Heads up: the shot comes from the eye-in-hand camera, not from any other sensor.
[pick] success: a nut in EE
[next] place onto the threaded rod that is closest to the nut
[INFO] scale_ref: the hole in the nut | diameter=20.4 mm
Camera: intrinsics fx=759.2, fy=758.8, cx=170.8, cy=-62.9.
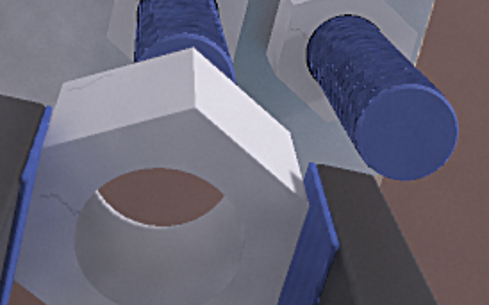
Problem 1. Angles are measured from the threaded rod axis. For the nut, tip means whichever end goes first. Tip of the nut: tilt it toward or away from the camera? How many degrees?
Away, 6°

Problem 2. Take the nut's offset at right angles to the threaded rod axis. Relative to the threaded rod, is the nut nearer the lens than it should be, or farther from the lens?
Nearer

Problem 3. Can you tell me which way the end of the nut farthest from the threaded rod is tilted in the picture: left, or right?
Left

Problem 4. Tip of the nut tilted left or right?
Right

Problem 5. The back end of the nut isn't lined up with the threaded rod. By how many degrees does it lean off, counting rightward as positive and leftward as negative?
-2°

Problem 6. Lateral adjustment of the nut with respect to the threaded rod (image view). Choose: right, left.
Right
